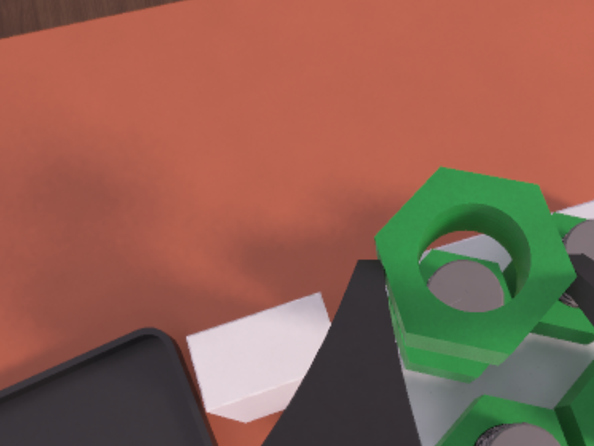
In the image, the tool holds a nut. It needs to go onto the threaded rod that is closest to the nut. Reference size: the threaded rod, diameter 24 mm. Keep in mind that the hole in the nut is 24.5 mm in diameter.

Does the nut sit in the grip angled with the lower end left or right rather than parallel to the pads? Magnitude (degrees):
4° right
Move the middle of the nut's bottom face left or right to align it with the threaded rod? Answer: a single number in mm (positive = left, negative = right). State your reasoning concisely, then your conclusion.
Lower end at [466, 278], threaded rod at [464, 296]
Gap along the axis ≈ 36.2 mm
Pushed straight on, it lands at [448, 307]
Its miss has a component of 16.7 px left
Scale that way ≈ 3.4 px/mm
Offset = 16.7 / 3.4 = 4.9 mm
Answer: -4.9
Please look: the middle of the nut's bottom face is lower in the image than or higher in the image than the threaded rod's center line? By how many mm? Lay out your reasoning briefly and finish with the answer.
Lower end at [466, 278], threaded rod at [464, 296]
Gap along the axis ≈ 36.2 mm
Pushed straight on, it lands at [448, 307]
Its miss has a component of 11.0 px down in the image
Scale that way ≈ 3.35 px/mm
Offset = 11.0 / 3.35 = 3.3 mm
Answer: 3.3 mm lower
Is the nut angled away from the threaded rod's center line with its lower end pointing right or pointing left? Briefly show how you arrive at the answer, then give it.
Lower end at [466, 278]
20 mm back along its center line: [473, 256]
If it were straight, that would be at [479, 256]
The difference has a component of 5.9 px left
At about 4.59 px/mm, that's 5.9 / 4.59 = 1.3 mm
Its rear end leans asin(1.3 / 20) = 4° that way, so its lower end points right
Answer: right
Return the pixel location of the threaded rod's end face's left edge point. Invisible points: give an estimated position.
[428, 296]
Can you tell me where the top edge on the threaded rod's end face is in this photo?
[463, 261]
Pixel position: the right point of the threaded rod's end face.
[501, 296]
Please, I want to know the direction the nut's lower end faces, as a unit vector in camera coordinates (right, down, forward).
[0.05, 0.29, 0.95]
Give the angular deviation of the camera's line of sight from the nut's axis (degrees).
14
